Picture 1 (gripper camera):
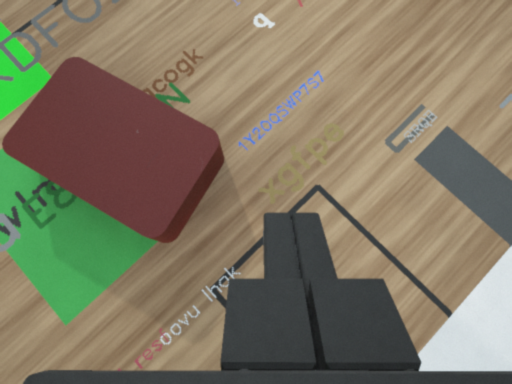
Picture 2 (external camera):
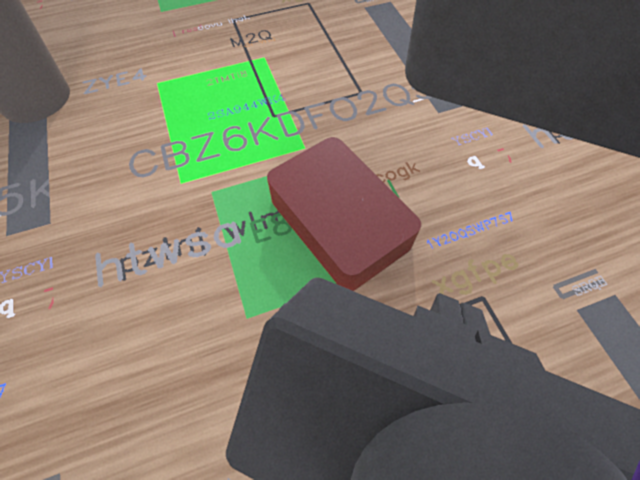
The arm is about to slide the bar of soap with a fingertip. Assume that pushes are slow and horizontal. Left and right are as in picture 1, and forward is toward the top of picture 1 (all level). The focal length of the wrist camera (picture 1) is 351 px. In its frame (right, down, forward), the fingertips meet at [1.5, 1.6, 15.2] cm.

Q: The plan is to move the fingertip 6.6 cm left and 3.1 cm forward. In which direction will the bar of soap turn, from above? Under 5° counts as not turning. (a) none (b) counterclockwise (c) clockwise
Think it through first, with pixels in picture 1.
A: The push goes from [290, 228] to [143, 159].
In picture 1, it goes mostly left.
The center of mass is at [121, 151].
The push's line passes through the center of mass.
Pushing left, through the center of mass, slides it with almost no turn.
Answer: a

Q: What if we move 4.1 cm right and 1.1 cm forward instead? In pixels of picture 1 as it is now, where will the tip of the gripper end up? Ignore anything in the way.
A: [383, 201]

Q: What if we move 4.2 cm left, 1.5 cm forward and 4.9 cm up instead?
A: [169, 158]
